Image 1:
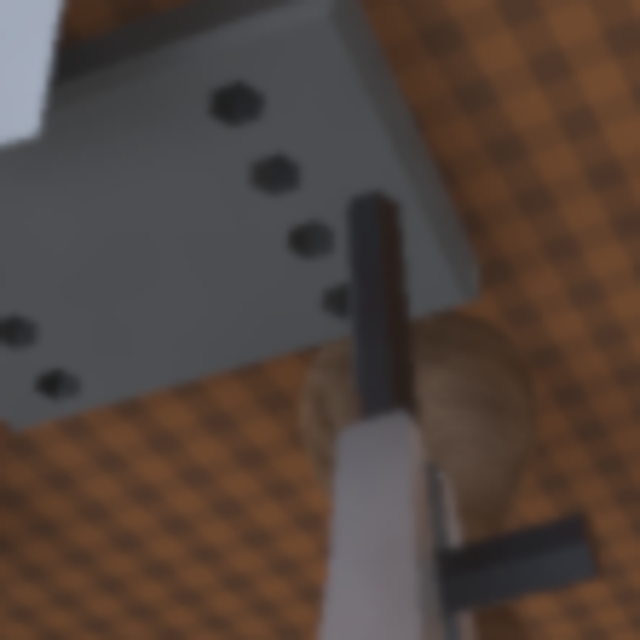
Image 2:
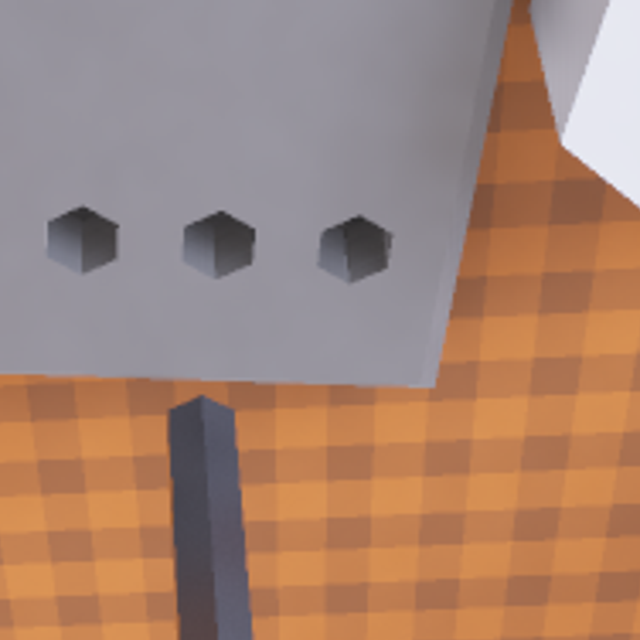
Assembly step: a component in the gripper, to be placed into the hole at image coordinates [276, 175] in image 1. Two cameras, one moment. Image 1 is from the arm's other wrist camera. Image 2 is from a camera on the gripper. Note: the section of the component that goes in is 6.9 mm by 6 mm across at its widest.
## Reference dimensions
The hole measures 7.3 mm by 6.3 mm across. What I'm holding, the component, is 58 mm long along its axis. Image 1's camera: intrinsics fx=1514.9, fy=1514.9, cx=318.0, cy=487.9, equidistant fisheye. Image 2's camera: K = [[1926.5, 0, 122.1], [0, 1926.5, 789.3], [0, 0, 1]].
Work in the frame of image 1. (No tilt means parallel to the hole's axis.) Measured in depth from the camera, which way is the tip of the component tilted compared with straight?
Away from the camera
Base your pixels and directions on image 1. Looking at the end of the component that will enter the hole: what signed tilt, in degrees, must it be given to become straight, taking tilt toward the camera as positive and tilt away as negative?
1.7°
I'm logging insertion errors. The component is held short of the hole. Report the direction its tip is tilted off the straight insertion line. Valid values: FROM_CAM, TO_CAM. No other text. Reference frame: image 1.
FROM_CAM
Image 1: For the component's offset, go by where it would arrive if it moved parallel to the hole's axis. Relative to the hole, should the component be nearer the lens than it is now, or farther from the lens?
Farther
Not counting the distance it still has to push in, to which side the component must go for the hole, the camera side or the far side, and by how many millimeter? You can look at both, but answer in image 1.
To the far side, 3.0 mm.
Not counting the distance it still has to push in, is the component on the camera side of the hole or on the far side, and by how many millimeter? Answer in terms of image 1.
On the camera side, 3.0 mm.
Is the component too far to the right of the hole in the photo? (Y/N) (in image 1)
Y
